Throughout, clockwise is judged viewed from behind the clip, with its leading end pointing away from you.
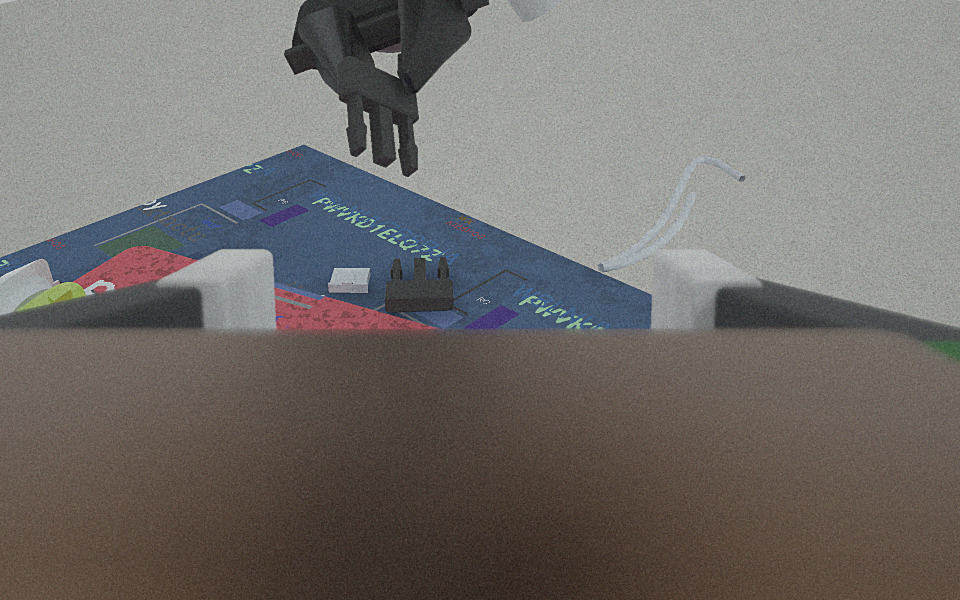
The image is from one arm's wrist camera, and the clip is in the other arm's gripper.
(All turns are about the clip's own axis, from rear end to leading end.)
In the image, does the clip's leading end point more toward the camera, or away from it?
toward
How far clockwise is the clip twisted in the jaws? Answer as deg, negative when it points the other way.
31
